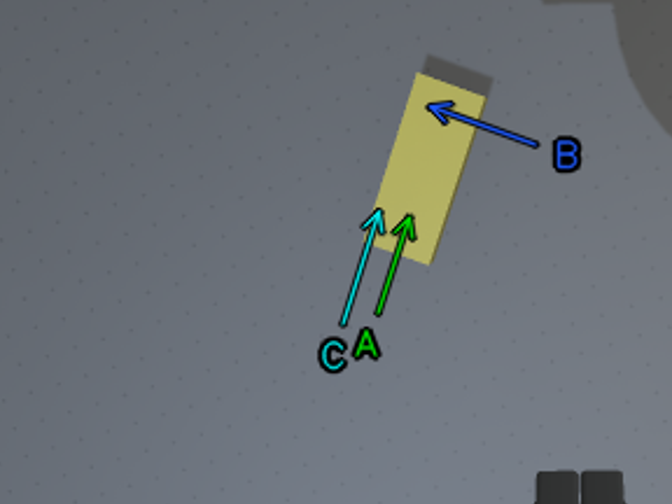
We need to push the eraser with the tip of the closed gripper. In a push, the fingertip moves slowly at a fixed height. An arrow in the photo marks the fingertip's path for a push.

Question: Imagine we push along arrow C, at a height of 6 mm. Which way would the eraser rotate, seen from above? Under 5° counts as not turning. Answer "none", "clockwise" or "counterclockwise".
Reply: clockwise
